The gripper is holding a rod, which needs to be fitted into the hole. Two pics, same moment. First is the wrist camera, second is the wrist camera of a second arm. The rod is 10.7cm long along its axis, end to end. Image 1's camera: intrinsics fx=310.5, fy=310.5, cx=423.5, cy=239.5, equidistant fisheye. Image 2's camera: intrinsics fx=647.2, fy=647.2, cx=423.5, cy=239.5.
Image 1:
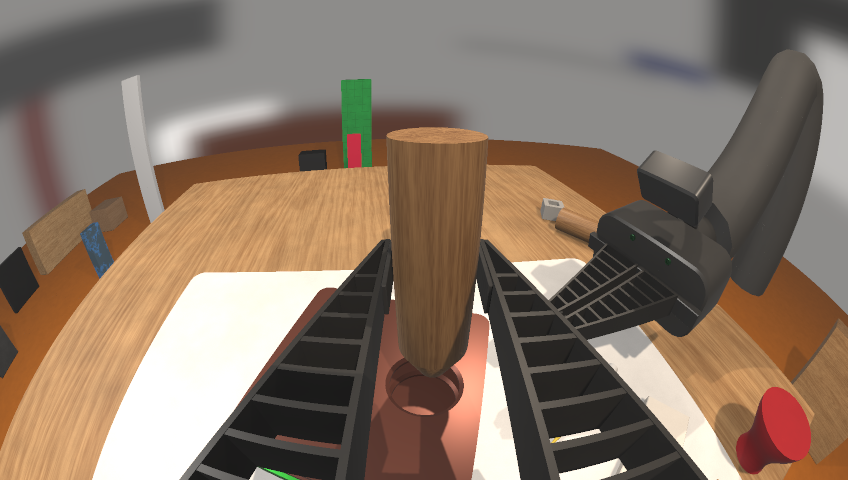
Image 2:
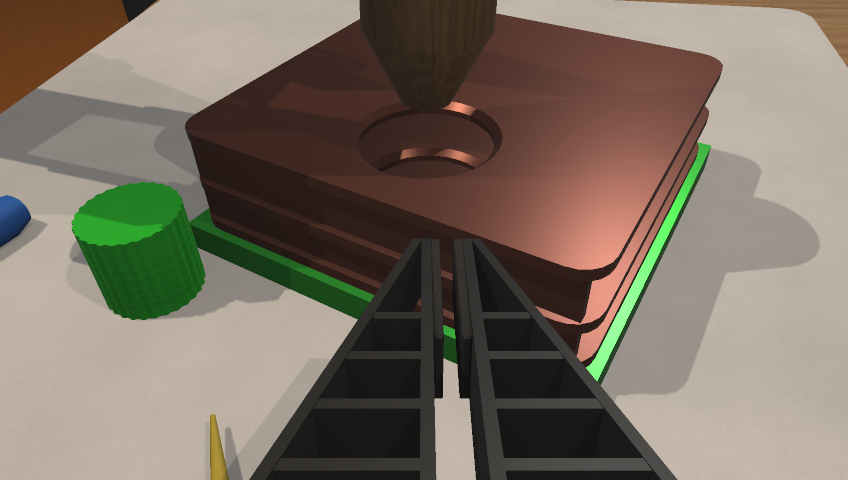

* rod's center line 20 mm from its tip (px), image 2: [427, 18]
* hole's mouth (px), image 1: [424, 383]
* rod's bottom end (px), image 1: [432, 367]
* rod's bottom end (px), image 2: [425, 98]
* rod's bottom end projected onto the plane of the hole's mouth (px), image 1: [431, 381]
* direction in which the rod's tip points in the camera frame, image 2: [-0.02, 0.78, 0.62]
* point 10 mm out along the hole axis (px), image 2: [425, 101]
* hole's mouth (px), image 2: [426, 135]
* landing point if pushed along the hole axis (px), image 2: [426, 142]
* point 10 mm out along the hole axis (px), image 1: [425, 372]
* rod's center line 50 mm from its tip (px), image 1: [434, 286]
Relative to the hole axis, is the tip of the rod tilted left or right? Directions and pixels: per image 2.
left
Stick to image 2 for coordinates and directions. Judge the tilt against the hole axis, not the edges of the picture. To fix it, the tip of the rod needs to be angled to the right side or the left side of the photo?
It needs to be angled to the right side.
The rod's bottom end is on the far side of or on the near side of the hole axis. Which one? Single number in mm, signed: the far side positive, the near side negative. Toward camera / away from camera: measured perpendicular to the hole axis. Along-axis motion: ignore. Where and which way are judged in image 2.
-3
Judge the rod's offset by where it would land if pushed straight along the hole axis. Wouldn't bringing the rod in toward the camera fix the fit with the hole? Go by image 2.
No
